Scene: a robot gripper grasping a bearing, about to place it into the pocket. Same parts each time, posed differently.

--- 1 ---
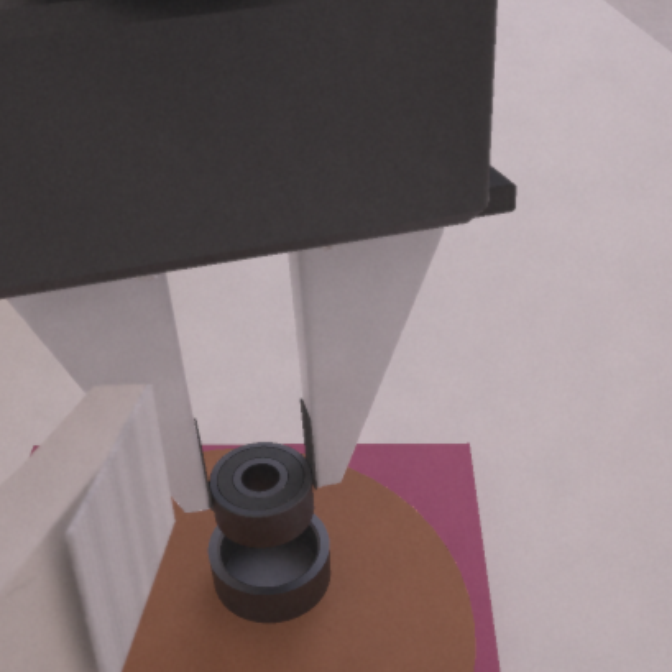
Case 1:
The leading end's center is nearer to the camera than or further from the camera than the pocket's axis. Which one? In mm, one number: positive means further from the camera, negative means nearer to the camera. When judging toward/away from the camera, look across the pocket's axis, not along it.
0
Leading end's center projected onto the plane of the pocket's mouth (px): [268, 545]
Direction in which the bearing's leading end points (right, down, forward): [0.05, 0.72, 0.70]

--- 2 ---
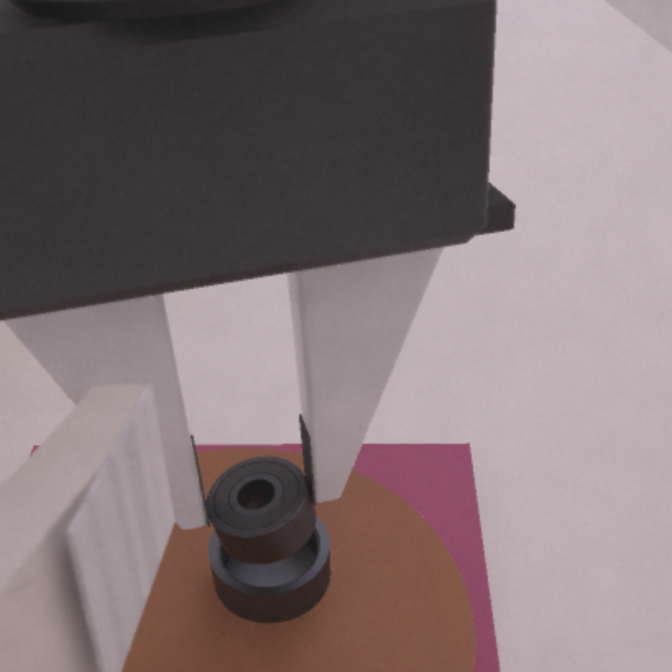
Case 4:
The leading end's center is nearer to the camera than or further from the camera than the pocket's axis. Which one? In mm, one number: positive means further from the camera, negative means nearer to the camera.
-3
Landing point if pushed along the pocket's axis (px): [270, 553]
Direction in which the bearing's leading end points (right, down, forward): [0.20, 0.67, 0.71]

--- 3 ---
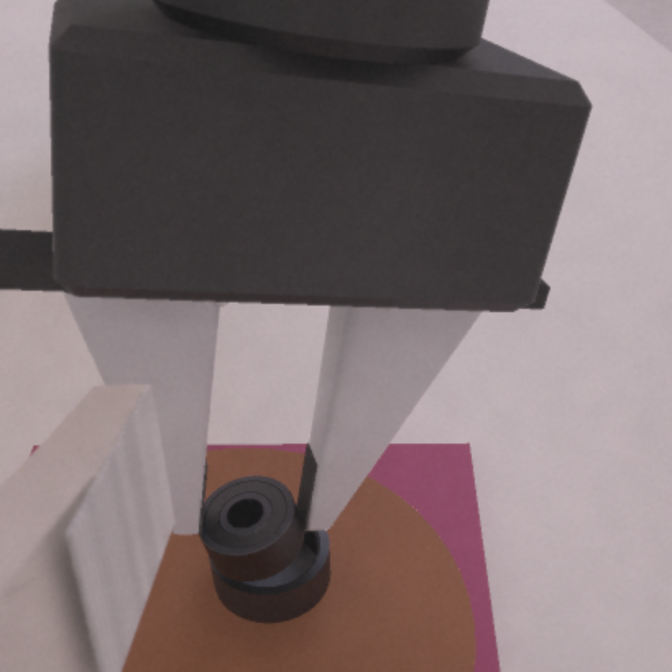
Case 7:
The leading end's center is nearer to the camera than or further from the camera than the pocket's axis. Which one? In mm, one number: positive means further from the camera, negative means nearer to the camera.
-2
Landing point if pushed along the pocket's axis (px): [257, 551]
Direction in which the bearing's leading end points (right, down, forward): [0.20, 0.68, 0.71]
